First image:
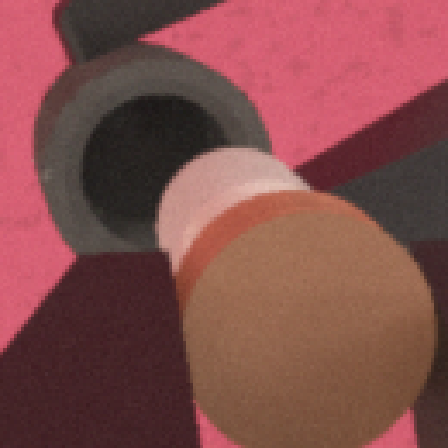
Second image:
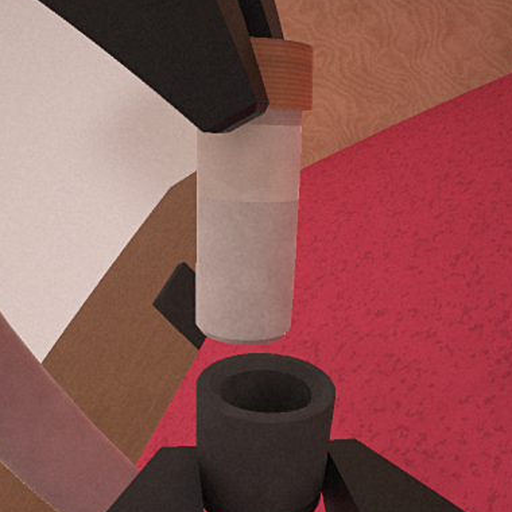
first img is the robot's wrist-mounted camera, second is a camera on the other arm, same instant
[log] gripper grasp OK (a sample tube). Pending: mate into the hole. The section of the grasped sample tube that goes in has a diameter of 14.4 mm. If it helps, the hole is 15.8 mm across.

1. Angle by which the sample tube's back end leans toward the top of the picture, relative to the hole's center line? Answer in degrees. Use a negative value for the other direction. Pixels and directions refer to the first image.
0
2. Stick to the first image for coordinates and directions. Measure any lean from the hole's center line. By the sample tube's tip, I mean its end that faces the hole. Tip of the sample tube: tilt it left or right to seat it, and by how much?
Left by 3°
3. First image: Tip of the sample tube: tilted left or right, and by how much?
Right by 3°
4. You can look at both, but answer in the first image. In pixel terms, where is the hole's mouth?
[160, 174]
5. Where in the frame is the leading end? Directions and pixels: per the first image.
[233, 222]
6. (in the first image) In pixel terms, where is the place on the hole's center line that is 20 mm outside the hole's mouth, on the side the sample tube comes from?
[189, 209]
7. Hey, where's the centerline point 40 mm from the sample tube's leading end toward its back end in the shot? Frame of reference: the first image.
[306, 333]
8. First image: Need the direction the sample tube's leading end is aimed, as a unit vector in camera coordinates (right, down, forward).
[0.01, -0.11, 0.99]
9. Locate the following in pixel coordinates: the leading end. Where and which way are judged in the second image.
[243, 328]
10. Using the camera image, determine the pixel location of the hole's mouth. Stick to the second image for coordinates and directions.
[266, 382]
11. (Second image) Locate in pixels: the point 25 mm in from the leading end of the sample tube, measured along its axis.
[248, 161]
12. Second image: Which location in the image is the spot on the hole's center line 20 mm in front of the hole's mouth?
[271, 267]
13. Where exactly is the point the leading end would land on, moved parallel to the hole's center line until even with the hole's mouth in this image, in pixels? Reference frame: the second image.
[240, 395]
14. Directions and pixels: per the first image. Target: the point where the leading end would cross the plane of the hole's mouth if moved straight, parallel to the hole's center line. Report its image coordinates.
[213, 201]
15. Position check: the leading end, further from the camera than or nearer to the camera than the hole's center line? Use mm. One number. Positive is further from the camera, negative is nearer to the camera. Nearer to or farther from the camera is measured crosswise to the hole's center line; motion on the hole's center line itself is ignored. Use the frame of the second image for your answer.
-5
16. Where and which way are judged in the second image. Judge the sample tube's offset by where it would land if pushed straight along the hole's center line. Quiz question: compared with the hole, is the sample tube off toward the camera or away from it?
Toward it
